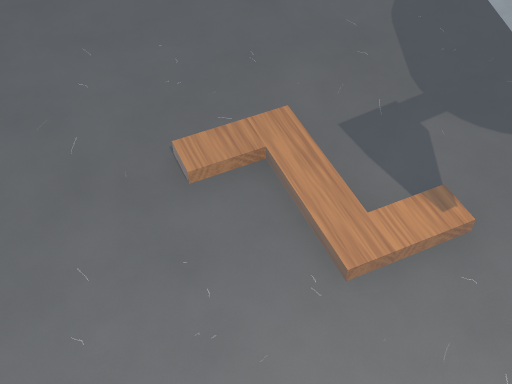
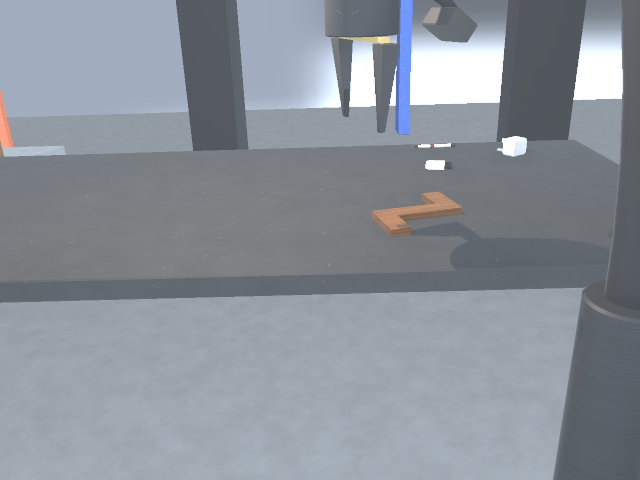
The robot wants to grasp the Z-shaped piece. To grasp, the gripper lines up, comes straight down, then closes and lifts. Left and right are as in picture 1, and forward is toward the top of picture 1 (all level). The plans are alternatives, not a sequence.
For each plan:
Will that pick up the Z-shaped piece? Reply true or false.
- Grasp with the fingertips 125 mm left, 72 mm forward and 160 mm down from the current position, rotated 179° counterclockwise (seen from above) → true
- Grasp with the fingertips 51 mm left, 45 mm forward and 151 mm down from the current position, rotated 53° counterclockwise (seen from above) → false
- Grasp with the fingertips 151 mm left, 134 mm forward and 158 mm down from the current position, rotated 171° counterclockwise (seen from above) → false
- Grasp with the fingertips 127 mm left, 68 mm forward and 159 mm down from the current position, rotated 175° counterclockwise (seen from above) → true
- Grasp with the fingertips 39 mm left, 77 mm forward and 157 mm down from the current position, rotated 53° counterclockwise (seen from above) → false
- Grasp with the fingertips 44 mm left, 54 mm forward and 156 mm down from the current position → false
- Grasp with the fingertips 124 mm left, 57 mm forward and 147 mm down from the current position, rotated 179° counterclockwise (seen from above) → false
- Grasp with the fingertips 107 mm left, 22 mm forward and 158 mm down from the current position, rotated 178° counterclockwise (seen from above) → false
